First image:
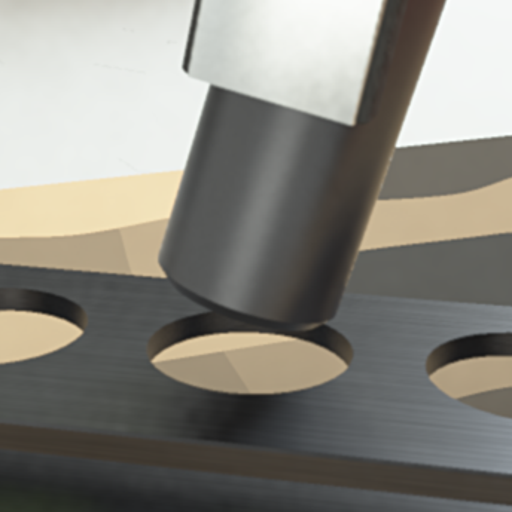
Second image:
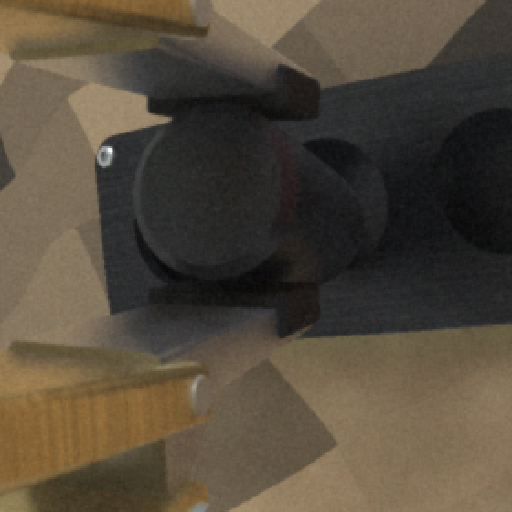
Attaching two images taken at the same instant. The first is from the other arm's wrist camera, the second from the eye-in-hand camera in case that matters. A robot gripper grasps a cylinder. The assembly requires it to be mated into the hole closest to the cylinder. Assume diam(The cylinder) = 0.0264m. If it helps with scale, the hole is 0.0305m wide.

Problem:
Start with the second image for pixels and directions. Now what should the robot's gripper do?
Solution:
Tilt the cylinder's tail end 7 deg down in the image and 15 deg away from the camera, pivoting on its tip. Move the cylinder 4.3 mm up in the image. Then slide it straight in.
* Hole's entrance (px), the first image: [249, 347]
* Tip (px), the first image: [243, 295]
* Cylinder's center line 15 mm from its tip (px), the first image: [275, 197]
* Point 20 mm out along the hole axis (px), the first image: [253, 218]
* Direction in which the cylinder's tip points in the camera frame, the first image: [-0.30, 0.92, 0.26]
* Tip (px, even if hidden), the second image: [304, 226]
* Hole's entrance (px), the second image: [324, 205]
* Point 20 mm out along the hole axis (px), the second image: [279, 206]
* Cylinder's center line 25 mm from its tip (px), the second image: [270, 212]
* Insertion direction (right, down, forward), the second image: [0.37, 0.00, 0.93]
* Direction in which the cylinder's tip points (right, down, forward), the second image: [0.13, 0.13, 0.98]
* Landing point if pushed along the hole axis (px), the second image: [325, 225]
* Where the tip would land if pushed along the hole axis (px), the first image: [242, 359]

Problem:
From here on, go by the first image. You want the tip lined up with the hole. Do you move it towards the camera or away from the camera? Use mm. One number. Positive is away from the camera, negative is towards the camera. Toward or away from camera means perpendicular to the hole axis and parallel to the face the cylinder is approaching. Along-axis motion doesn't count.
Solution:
4.1

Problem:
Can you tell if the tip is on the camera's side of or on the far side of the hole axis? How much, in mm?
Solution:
4.1 mm to the camera's side
